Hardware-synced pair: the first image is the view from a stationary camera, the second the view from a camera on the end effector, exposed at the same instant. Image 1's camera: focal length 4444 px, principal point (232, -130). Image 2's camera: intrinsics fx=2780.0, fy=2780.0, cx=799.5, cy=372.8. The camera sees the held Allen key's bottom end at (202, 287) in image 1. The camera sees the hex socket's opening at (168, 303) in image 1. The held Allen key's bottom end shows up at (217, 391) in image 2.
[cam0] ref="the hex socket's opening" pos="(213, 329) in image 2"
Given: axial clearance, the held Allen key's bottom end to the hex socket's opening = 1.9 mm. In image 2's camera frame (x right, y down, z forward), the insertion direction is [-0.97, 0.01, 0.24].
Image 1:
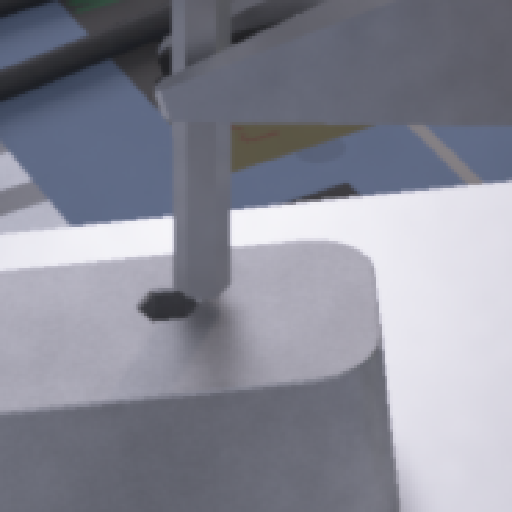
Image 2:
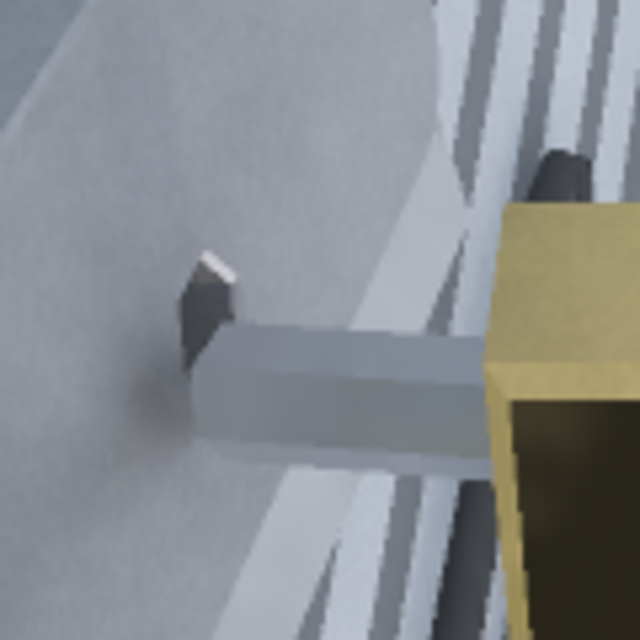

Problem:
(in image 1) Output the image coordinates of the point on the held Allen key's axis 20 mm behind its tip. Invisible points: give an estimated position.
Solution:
(201, 164)
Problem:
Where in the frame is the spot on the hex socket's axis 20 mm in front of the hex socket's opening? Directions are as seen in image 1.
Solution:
(152, 182)
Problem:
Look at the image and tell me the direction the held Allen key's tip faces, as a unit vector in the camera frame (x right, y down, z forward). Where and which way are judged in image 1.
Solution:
[0.00, 0.89, 0.46]
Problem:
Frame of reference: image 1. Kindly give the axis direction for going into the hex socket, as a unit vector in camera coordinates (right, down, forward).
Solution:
[0.10, 0.88, 0.47]
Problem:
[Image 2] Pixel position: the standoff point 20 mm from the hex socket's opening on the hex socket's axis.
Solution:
(538, 324)
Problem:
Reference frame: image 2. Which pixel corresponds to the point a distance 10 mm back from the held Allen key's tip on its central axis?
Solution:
(375, 402)
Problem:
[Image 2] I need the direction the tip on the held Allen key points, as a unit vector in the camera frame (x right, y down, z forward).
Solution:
[-0.95, -0.06, 0.31]
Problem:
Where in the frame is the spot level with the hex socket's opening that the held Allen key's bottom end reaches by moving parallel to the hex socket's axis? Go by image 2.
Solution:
(187, 391)
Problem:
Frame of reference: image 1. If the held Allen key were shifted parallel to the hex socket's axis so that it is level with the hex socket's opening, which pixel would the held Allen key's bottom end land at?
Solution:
(203, 298)
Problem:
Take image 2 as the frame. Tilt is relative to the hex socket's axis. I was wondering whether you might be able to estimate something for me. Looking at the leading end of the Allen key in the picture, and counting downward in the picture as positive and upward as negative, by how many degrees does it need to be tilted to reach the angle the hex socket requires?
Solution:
+4°
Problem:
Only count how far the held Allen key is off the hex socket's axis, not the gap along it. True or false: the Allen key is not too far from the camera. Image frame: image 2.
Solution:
True
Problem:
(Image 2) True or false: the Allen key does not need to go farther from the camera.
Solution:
False
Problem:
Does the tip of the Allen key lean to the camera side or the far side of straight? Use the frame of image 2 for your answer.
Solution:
It leans to the far side, by 4°.
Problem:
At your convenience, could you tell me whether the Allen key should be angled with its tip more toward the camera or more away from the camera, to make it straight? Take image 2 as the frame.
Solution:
Toward
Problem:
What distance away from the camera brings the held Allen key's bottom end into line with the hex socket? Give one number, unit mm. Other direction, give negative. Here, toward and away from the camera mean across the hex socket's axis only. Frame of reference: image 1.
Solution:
0
